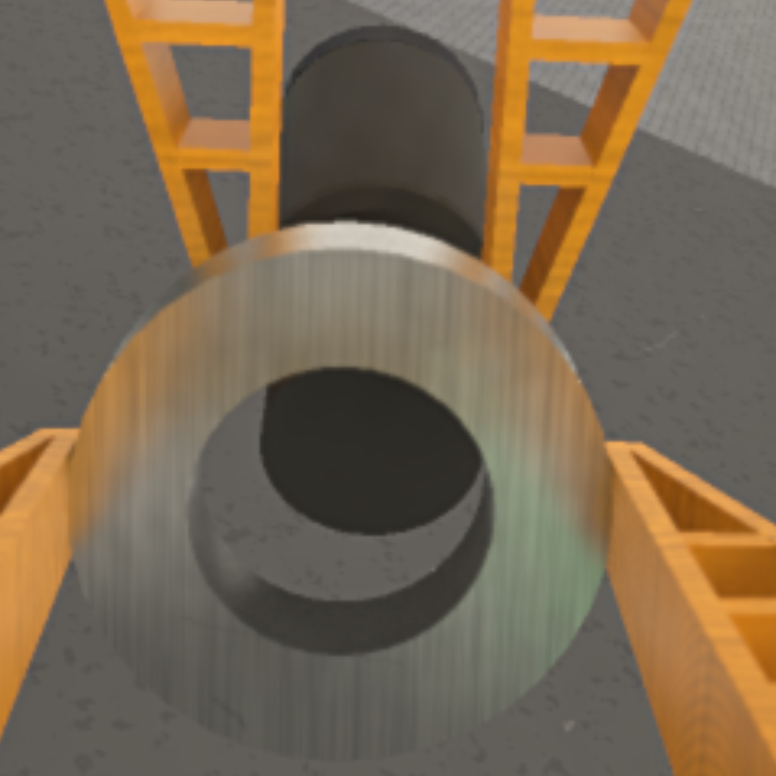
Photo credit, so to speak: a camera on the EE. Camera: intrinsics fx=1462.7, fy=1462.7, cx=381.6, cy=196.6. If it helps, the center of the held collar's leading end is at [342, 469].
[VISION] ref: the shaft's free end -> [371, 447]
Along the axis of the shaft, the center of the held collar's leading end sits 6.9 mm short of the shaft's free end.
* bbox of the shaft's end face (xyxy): [260, 353, 484, 535]
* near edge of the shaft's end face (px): [376, 353]
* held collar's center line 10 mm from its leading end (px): [341, 510]
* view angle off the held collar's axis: 22°
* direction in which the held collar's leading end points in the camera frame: [-0.02, -0.19, 0.98]
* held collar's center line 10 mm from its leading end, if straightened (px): [338, 537]
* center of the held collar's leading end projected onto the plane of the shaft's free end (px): [344, 426]
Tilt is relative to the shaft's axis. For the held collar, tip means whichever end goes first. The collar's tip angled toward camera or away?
away
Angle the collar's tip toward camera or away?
toward
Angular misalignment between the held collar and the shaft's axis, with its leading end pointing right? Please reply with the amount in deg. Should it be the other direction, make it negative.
-1
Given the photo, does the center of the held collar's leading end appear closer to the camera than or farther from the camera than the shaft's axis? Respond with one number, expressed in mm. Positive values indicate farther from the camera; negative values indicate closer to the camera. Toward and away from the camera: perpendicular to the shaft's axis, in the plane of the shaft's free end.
-2.5
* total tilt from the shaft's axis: 16°
